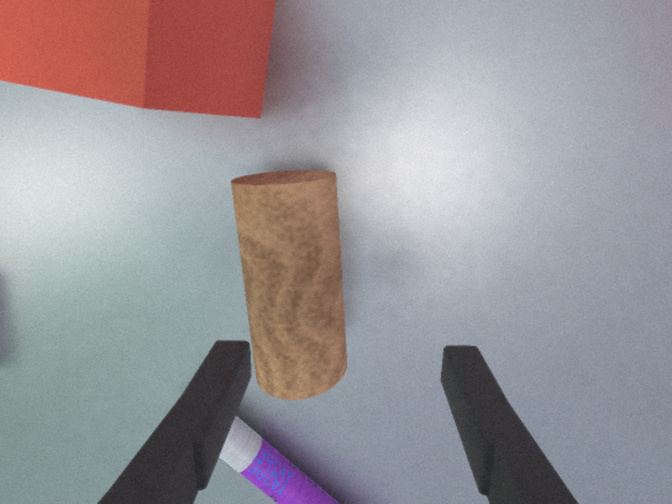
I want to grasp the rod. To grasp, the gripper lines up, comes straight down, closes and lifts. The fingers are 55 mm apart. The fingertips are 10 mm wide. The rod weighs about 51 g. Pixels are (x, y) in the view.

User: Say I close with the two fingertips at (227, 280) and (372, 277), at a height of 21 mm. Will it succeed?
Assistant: Yes
